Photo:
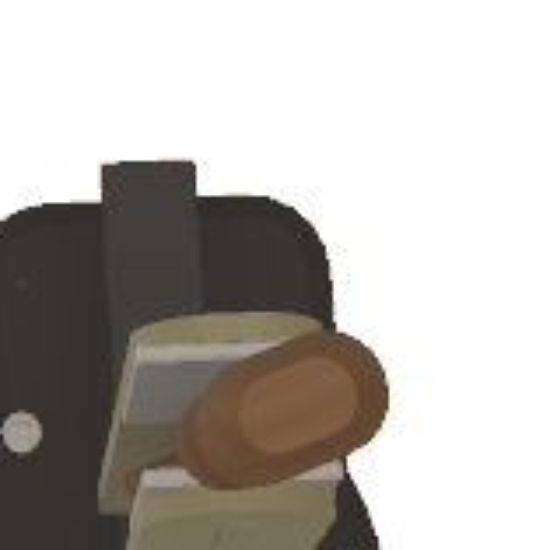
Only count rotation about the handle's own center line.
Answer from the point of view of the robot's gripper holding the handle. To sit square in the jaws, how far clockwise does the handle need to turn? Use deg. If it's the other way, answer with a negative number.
-19
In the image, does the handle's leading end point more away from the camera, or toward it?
Toward
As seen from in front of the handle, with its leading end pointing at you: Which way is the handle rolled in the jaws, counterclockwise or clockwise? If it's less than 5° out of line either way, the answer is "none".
Counterclockwise
